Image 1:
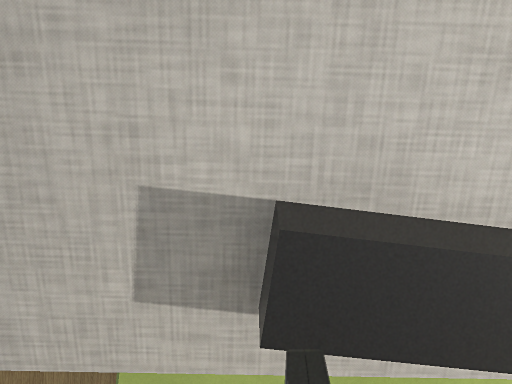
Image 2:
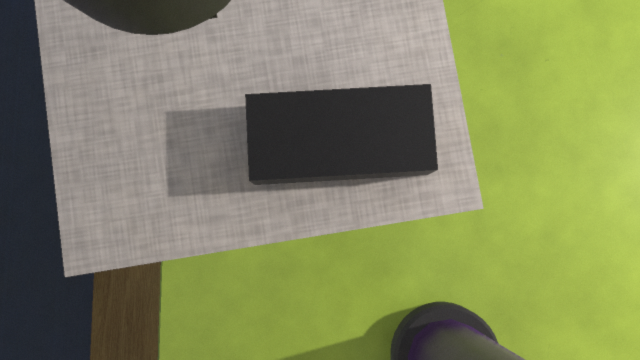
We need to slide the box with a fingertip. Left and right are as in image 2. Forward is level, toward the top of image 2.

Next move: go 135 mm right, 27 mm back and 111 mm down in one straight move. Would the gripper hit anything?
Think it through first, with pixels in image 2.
Path of the gripper's tip: (208, 9) to (403, 102)
Height above the table: 156 mm to 45 mm
Nothing is in the way.
Answer: No
